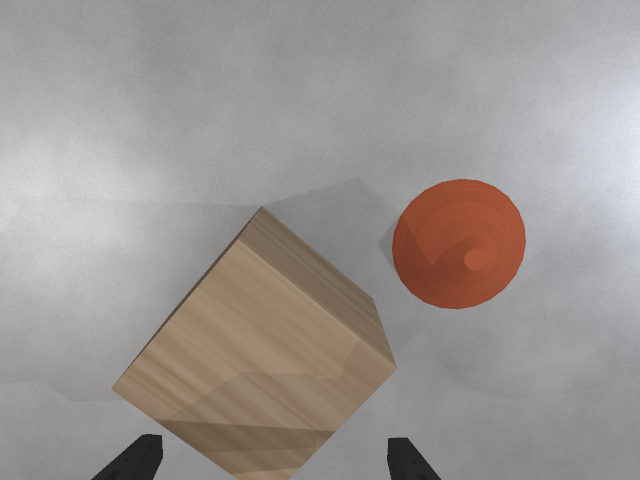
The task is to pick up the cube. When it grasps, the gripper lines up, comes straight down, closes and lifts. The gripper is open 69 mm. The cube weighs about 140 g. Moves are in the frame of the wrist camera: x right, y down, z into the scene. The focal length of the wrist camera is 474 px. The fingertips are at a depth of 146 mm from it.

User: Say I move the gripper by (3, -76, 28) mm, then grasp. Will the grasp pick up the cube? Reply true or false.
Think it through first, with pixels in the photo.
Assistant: Open fingertips: (195, 205) and (384, 209)
Their height above the table: 18 mm
Way in: clear.
The fingers overlap it by 43 mm from their tips.
They meet a corner or a slope.
That's too steep for friction to hold.
Answer: false
